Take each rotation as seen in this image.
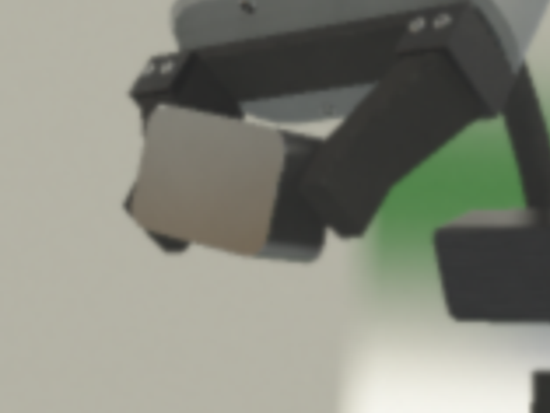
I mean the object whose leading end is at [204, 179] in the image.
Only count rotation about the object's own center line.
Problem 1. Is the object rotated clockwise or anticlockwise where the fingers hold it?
Clockwise
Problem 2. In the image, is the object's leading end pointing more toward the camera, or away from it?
Toward
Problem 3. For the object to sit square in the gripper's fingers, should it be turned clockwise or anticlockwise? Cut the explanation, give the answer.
Anticlockwise
